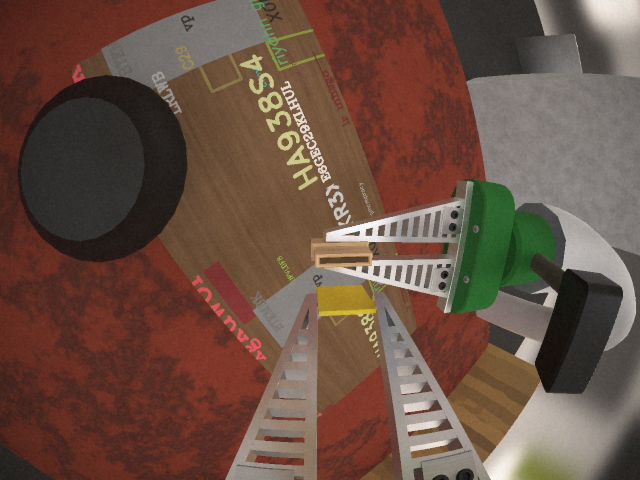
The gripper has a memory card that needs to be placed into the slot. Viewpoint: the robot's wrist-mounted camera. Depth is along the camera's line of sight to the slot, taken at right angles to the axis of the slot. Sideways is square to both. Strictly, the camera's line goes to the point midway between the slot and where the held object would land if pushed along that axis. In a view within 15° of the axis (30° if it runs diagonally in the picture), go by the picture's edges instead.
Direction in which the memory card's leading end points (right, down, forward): [-0.04, -0.16, 0.99]
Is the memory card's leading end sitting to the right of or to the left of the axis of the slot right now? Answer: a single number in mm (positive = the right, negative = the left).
-7.3
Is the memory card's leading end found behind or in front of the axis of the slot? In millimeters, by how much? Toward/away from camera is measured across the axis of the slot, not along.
Behind, 13.0 mm
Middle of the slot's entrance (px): (344, 260)
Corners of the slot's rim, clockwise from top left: (319, 258), (368, 256), (368, 262), (319, 264)
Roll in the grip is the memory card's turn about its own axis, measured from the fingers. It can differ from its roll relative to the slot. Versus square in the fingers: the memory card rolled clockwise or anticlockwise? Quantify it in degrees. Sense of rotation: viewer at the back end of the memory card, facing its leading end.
0.0 degrees
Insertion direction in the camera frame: [-0.05, -0.26, 0.96]
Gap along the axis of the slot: 0.6 mm
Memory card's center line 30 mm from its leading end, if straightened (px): (347, 317)
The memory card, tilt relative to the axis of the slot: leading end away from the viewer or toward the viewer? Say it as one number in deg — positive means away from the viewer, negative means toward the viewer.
5.8
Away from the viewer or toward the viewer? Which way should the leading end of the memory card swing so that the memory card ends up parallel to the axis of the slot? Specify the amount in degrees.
Toward, 5.8 degrees
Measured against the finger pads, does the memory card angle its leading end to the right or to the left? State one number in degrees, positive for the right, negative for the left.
-3.3
